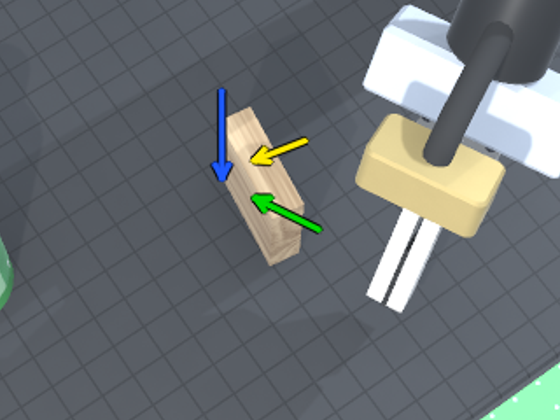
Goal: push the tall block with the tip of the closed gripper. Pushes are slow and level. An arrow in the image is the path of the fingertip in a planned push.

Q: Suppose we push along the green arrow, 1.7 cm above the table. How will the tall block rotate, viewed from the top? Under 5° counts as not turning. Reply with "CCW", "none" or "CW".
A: CW
